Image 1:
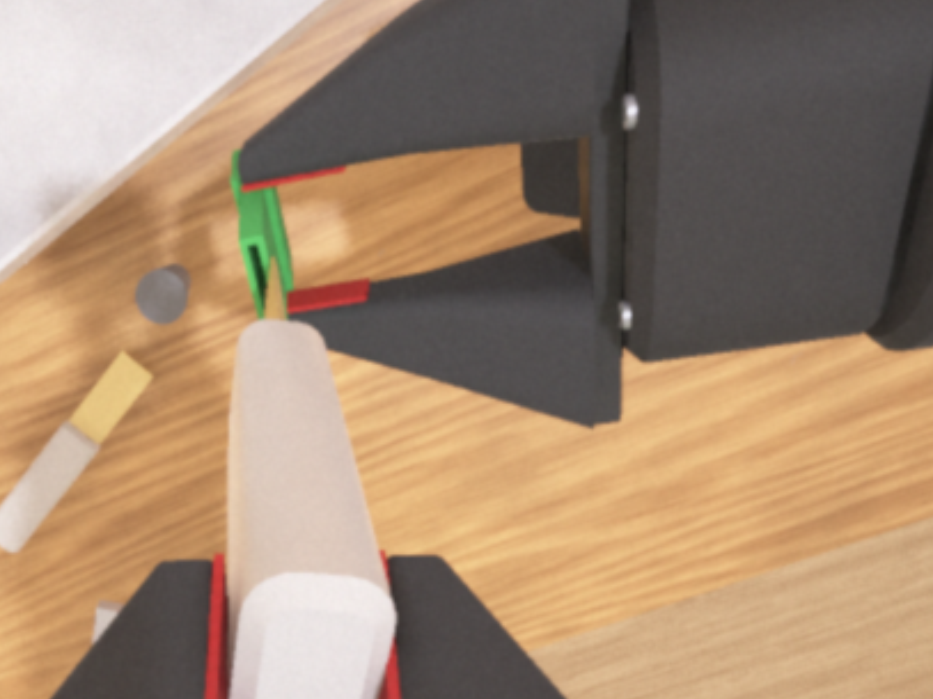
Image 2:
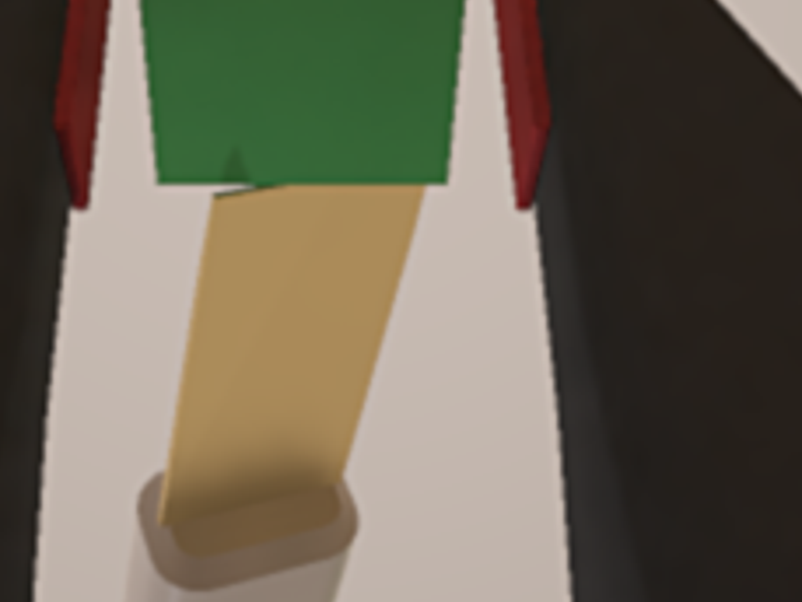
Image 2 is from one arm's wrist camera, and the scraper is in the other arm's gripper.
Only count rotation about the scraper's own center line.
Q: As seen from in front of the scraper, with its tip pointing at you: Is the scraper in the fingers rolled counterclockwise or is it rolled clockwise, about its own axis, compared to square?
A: counterclockwise
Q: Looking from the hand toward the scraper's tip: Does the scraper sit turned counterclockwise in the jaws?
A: no
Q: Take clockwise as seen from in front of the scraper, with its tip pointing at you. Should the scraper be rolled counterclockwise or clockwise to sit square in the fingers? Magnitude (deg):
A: clockwise, 8.8°
